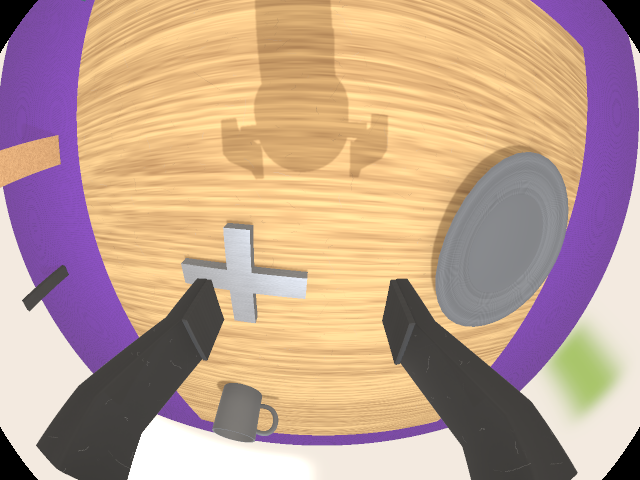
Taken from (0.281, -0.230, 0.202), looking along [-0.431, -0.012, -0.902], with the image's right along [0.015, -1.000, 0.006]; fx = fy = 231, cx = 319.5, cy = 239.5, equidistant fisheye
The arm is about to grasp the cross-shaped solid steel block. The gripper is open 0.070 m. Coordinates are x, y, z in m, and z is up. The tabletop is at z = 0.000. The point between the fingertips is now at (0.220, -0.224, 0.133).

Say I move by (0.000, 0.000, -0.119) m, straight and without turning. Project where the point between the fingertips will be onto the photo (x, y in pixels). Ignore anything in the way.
(309, 209)

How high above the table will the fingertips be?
0.014 m

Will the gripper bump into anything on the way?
No

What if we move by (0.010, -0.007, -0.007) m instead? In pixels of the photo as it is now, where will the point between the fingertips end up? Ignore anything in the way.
(317, 274)

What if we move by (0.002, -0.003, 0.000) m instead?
(308, 299)
